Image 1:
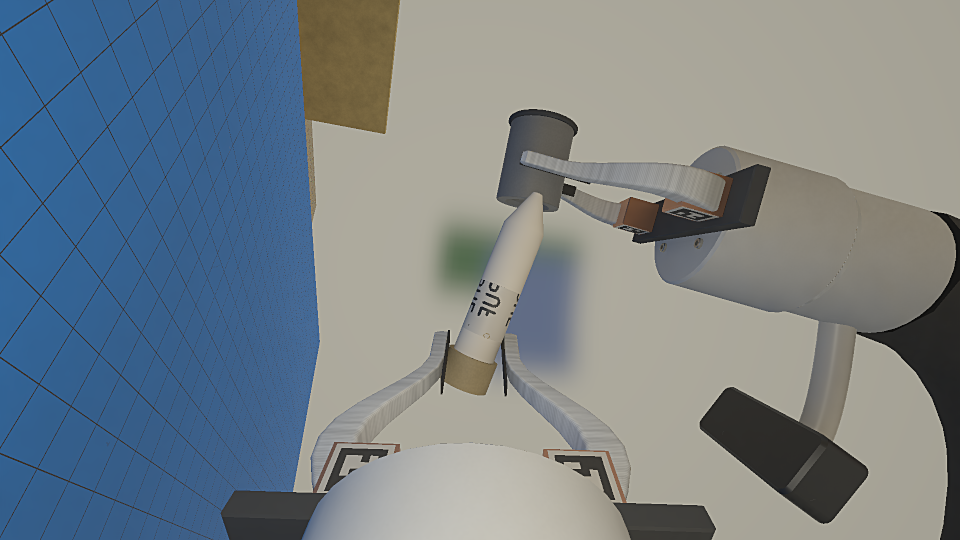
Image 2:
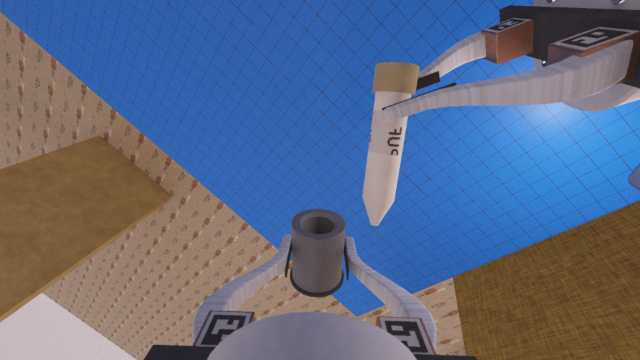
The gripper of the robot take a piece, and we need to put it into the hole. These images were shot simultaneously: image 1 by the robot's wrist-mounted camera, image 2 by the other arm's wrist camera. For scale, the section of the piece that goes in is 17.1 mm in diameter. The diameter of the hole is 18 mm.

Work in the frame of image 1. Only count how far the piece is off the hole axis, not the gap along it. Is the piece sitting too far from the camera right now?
No
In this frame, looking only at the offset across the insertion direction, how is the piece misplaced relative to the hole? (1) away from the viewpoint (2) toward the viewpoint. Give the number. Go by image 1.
2
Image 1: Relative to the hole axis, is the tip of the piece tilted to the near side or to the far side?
far side
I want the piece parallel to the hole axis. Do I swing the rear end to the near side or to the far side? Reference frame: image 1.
far side
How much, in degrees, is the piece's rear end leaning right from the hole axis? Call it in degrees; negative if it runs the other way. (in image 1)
-10
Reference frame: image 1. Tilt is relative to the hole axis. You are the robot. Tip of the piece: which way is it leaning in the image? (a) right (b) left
a
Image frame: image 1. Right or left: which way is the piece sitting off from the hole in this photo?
right
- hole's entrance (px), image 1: (526,204)
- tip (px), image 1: (537,194)
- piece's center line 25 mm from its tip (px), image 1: (515,250)
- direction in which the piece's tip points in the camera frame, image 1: [0.37, -0.93, 0.04]
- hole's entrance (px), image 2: (318,222)
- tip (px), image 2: (374,224)
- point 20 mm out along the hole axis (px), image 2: (319,190)
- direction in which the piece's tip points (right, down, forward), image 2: [-0.08, 0.96, 0.25]
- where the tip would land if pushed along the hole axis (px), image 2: (374,225)
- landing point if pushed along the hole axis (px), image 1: (537,193)
